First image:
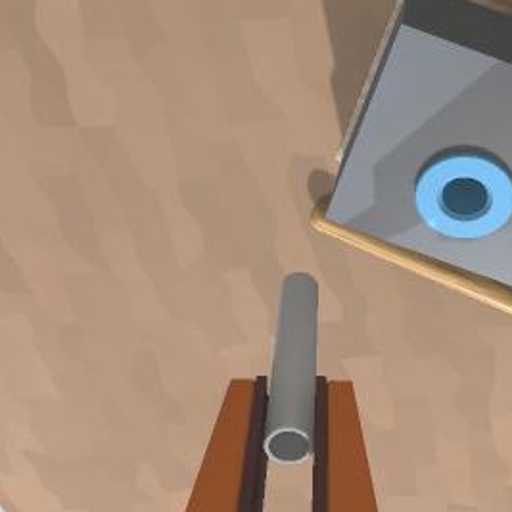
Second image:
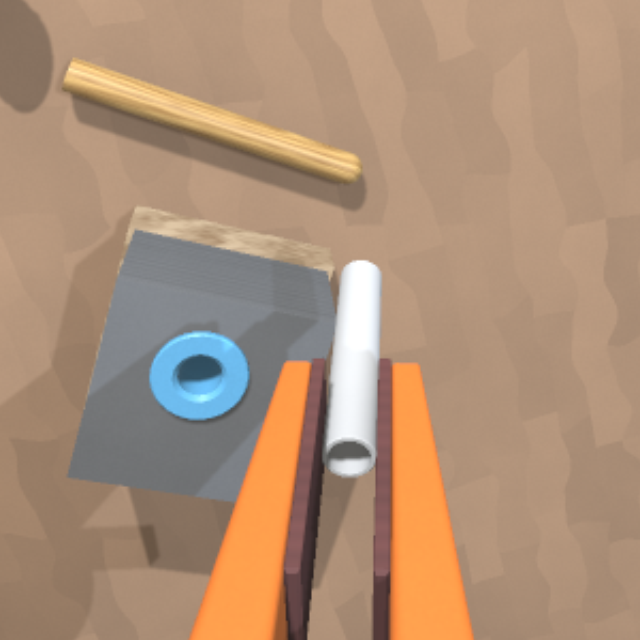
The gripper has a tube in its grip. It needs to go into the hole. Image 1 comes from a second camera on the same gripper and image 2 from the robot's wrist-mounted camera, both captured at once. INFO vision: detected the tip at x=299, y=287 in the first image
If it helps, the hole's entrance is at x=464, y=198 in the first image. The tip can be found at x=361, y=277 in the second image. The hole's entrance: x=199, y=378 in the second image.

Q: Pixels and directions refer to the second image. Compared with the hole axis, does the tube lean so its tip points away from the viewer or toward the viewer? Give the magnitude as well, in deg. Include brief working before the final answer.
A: Tip at x=361, y=277
30 mm back along its center line: x=354, y=372
If it were straight, that would be at x=382, y=351
The difference has a component of 20.8 px away from the viewer
At about 4.9 px/mm, that's 20.8 / 4.9 = 4.2 mm
Its rear end leans asin(4.2 / 30) = 8° that way, so its tip points toward the viewer
Answer: Toward, 8°
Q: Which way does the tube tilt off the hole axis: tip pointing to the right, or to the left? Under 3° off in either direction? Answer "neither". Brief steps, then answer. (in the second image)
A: Tip at x=361, y=277
30 mm back along its center line: x=354, y=372
If it were straight, that would be at x=382, y=351
The difference has a component of 27.4 px to the left
At about 5.53 px/mm, that's 27.4 / 5.53 = 5.0 mm
Its rear end leans asin(5.0 / 30) = 10° that way, so its tip points to the right
Answer: Right
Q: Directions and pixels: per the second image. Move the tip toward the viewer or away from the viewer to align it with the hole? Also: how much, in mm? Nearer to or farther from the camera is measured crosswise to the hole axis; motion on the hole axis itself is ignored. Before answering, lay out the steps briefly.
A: The second image: tip at x=361, y=277, hole at x=199, y=378
The first image: tip at x=299, y=287, hole at x=464, y=198
Let g be the gap along the axis, d the offset away from the second image's camera, and s the offset to the right in the second image
s ≈ 36.2 mm
In the second image it looks -22.3 mm out along the axis: 0.53 g + 0.83 d - 0.15 s = -22.3
In the first image it looks 22.0 mm out along the axis: 0.56 g - 0.83 d - 0.06 s = 22.0
Solving: g = 6.7 mm, d = -24.6 mm
Answer: Away, 24.6 mm
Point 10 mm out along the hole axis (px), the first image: x=464, y=225
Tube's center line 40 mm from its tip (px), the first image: x=291, y=406
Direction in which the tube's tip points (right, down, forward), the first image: [0.01, -0.41, 0.91]
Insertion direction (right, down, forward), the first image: [0.17, -0.53, 0.83]
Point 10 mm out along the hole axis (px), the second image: x=196, y=404
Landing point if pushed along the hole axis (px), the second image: x=357, y=264
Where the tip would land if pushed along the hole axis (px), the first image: x=305, y=270
